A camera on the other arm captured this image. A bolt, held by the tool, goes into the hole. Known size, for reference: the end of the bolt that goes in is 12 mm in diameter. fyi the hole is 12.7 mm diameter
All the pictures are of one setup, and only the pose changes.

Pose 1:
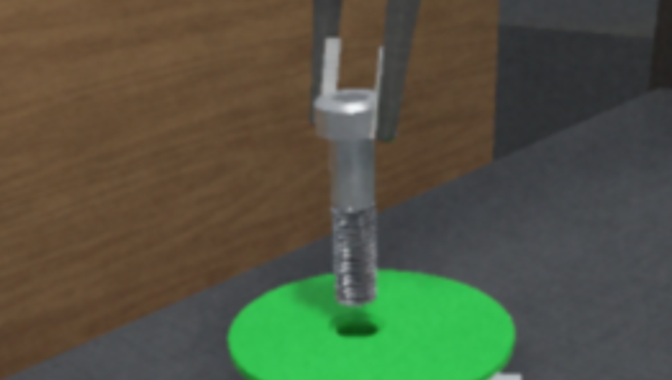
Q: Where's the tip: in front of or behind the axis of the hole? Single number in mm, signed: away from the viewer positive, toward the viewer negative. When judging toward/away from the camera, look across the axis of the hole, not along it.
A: 0.0
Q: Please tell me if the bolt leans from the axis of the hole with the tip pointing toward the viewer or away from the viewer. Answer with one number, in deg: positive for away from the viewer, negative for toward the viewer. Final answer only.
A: 0
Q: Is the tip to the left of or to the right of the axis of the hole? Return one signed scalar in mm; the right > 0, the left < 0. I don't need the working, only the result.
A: 0.0
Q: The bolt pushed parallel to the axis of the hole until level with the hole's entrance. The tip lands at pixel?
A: (356, 324)
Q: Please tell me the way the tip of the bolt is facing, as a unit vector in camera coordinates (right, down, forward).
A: [0.07, 0.88, 0.48]

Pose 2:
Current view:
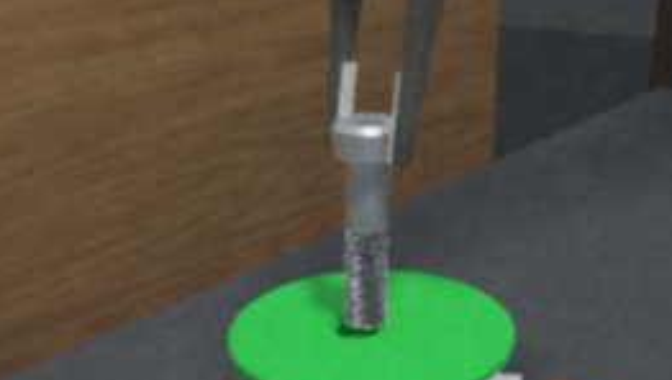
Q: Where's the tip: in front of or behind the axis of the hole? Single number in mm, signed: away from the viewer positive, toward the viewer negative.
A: -2.4
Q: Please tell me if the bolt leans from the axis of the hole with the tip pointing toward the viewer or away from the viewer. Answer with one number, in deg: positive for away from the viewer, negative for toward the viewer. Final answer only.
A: -2
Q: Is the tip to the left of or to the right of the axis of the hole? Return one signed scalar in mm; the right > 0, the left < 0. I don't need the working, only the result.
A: 2.6
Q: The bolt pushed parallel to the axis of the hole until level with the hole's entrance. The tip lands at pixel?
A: (366, 328)
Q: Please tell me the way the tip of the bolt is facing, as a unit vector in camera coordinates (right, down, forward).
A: [0.03, 0.89, 0.46]
